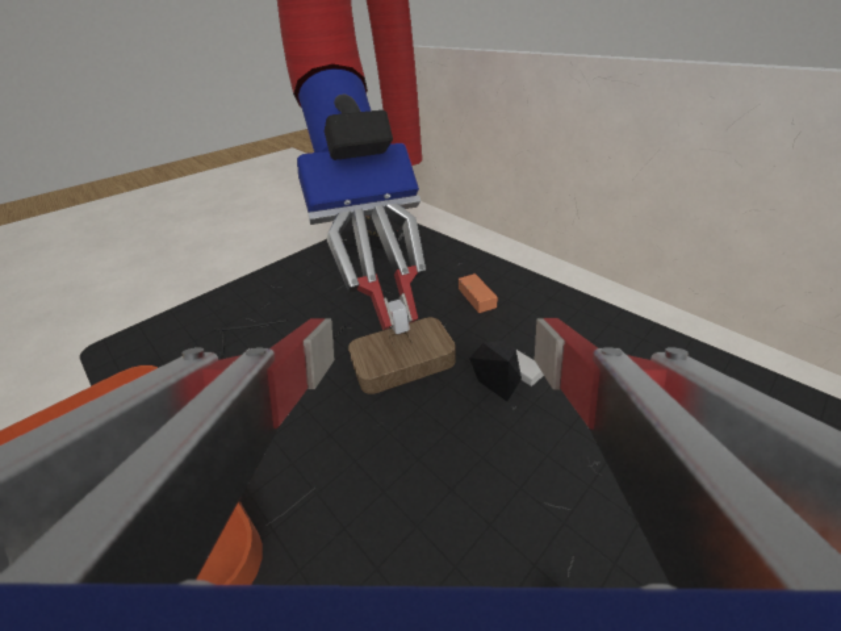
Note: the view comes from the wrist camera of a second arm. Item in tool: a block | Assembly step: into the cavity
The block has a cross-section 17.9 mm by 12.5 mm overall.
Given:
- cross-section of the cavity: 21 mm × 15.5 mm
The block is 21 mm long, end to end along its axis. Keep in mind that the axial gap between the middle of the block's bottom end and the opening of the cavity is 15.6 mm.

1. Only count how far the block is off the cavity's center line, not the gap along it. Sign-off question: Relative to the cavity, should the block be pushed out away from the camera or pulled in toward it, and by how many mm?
Out away from the camera, 2.8 mm
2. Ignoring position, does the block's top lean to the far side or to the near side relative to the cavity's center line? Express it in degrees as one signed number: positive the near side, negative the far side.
-10
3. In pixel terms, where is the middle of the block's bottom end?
(399, 327)
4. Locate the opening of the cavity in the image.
(400, 339)
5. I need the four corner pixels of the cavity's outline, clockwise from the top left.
(388, 334), (405, 329), (413, 343), (395, 349)
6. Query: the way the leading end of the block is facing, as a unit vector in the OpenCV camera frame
[0.11, 0.87, 0.49]
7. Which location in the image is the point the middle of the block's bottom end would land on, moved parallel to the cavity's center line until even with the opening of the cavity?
(401, 341)
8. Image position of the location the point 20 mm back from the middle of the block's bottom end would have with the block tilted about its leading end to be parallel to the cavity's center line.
(397, 309)
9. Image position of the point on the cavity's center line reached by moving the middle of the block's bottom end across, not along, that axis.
(398, 325)
